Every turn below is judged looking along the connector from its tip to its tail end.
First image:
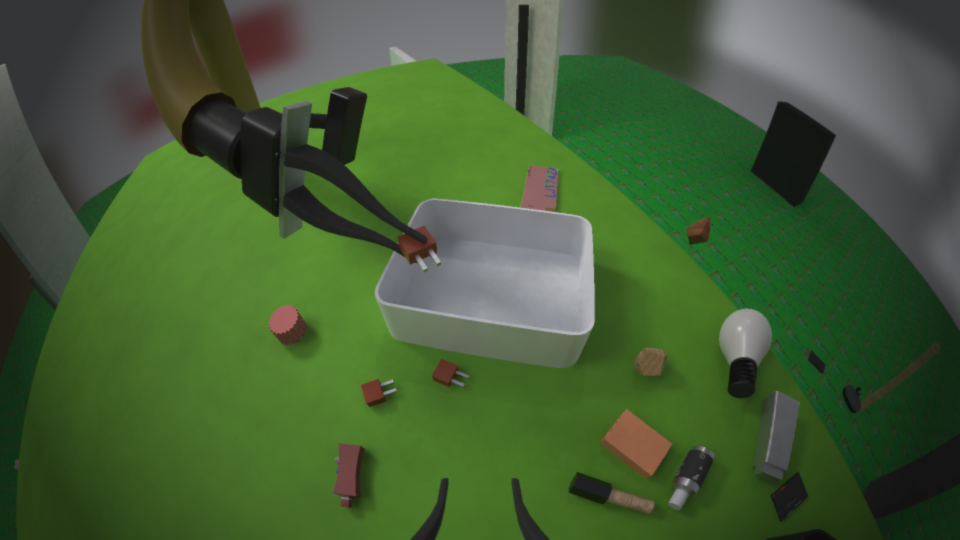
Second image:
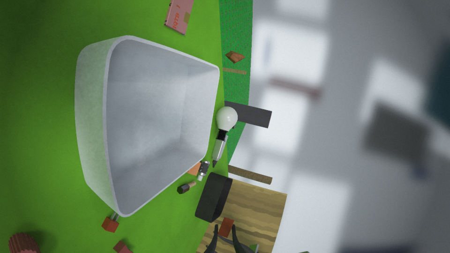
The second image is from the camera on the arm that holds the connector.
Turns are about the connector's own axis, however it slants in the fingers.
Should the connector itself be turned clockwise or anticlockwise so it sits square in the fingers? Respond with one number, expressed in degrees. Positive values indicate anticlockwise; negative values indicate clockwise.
-21
